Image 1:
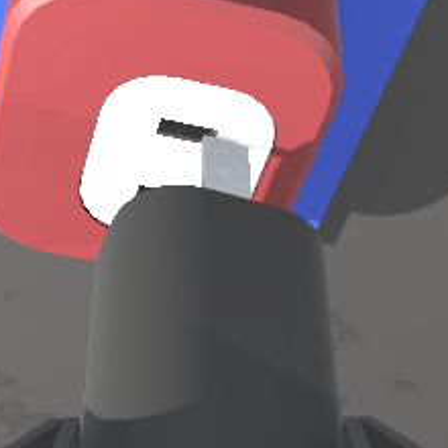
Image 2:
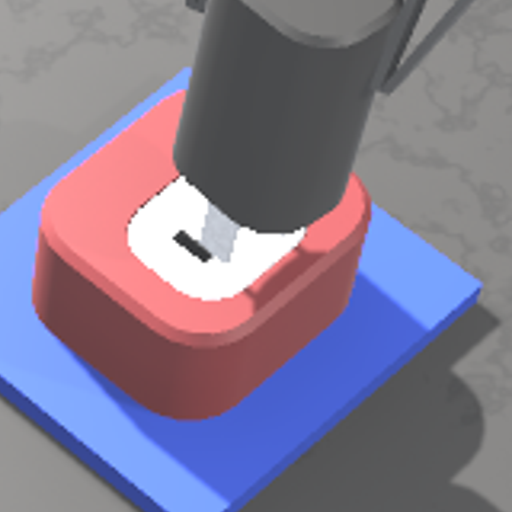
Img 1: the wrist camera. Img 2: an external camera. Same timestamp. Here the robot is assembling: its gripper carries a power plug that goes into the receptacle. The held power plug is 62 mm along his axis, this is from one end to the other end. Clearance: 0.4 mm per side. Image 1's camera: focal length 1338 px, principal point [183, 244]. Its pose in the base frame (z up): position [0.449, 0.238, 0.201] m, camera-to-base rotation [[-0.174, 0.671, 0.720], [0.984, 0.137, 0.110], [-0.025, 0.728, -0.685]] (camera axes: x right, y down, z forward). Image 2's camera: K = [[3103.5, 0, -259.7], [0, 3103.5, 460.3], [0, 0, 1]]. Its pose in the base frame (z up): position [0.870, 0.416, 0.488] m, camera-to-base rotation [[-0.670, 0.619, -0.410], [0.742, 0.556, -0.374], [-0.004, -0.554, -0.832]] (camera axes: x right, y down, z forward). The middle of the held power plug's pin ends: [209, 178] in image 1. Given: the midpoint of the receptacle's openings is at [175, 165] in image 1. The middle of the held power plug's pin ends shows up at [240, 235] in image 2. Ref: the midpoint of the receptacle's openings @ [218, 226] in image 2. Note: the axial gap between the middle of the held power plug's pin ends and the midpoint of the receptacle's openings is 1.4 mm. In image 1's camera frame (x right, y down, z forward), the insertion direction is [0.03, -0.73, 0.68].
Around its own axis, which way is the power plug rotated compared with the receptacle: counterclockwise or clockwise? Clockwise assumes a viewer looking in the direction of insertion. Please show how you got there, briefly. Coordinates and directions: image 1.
Across its tip, its midline runs from [187, 172] to [230, 184]
Matched to the receptacle, that would run from [186, 173] to [231, 182]
So it's rolled about 4° clockwise
Answer: clockwise
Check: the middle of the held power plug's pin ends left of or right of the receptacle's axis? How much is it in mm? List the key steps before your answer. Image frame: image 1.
Tip at [209, 178], receptacle at [175, 165]
Gap along the axis ≈ 1.4 mm
Pushed straight in, it lands at [209, 171]
Its miss has a component of 34.0 px right
Scale that way ≈ 7.34 px/mm
Offset = 34.0 / 7.34 = 4.6 mm
Answer: right, 4.6 mm
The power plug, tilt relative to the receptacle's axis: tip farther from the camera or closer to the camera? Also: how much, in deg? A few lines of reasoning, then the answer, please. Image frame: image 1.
If it were straight, the power plug would be seen about 44° from end-on
It's seen about 40° from end-on
Its rear end leans 44 - 40 = 4° closer to the camera, so its tip points farther from the camera
Answer: farther, 4 degrees
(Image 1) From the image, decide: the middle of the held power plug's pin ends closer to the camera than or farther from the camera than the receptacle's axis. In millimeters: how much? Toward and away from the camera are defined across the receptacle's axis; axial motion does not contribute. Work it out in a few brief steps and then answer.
Image 1: tip at [209, 178], receptacle at [175, 165]
Image 2: tip at [240, 235], receptacle at [218, 226]
Let g be the gap along the axis, d the offset away from image 1's camera, and s the offset to the right in image 1
s ≈ 4.6 mm
In image 1 it looks 1.5 mm out along the axis: 0.69 g + 0.73 d - 0.01 s = 1.5
In image 2 it looks -0.9 mm out along the axis: 0.63 g - 0.74 d - 0.26 s = -0.9
Solving: g = 1.4 mm, d = 0.8 mm
Answer: farther, 0.8 mm
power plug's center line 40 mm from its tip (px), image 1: [210, 403]
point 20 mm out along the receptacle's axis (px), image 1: [170, 275]
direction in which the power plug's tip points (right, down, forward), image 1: [0.01, -0.68, 0.74]
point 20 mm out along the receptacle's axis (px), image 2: [233, 151]
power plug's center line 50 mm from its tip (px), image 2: [297, 27]
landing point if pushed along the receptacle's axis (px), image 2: [239, 240]
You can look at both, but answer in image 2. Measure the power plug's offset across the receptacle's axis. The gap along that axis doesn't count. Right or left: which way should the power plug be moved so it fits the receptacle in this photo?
left
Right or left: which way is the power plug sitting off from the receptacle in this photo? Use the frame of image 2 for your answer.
right
